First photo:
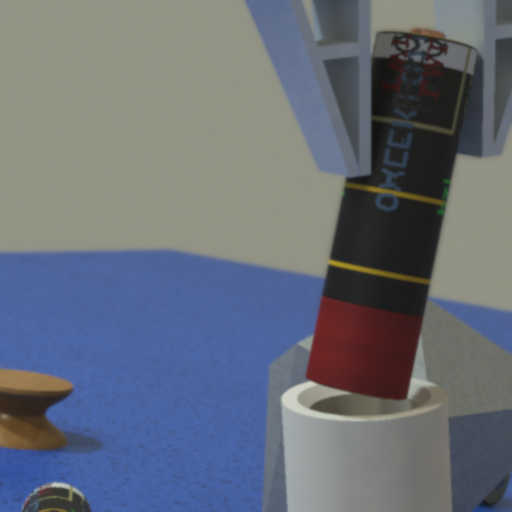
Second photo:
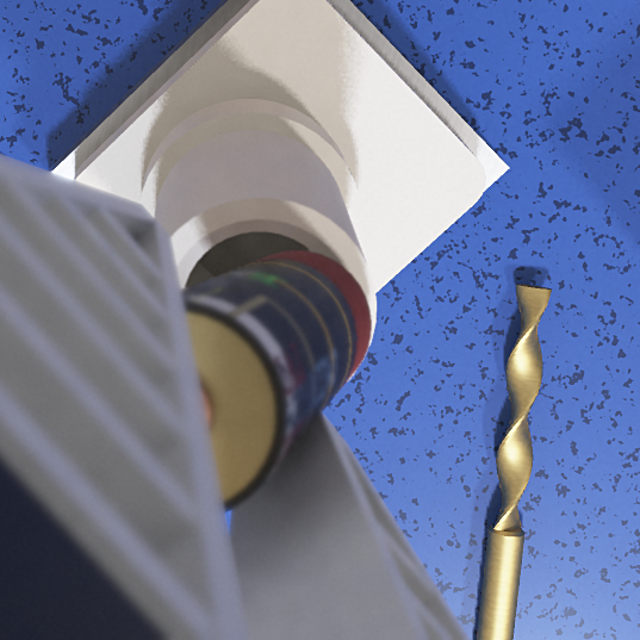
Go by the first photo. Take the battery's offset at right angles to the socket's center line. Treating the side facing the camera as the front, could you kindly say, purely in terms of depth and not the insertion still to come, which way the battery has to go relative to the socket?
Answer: Toward the back

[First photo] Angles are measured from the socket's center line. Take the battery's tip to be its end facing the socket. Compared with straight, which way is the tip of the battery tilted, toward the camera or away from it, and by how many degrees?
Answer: Toward the camera, 11.0°

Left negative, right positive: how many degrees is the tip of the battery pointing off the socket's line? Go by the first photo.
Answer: -13.9°

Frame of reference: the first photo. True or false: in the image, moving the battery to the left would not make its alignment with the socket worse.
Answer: False

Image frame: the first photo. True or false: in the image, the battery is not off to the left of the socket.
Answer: False
